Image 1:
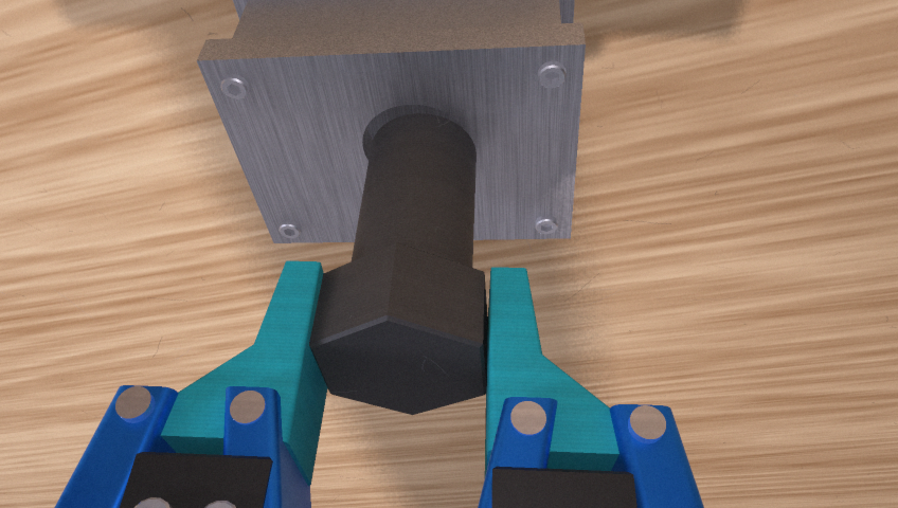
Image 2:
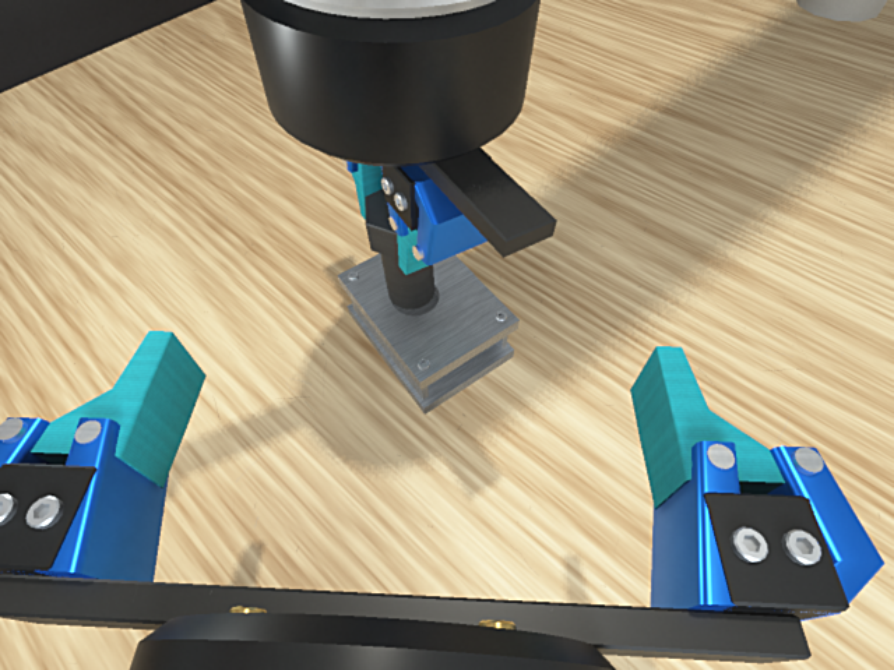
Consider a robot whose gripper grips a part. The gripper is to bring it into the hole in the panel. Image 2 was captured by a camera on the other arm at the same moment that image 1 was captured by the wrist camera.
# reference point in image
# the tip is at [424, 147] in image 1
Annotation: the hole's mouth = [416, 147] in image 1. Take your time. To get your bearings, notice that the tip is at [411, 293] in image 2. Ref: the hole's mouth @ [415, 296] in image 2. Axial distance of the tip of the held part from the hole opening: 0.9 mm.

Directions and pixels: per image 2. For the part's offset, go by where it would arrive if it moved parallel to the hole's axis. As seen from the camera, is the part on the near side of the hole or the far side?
far
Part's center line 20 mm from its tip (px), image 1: [416, 224]
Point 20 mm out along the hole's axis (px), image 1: [407, 223]
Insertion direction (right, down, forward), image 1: [0.05, -0.77, 0.63]
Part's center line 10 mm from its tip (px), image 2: [409, 278]
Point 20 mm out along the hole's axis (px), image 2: [411, 266]
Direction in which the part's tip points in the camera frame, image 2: [0.03, 0.56, 0.83]
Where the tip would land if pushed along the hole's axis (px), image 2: [412, 294]
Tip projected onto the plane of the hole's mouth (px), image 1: [424, 144]
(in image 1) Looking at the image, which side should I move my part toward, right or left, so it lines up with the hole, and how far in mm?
Left, 1.6 mm
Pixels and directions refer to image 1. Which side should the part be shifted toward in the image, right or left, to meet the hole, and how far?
Left, 1.6 mm
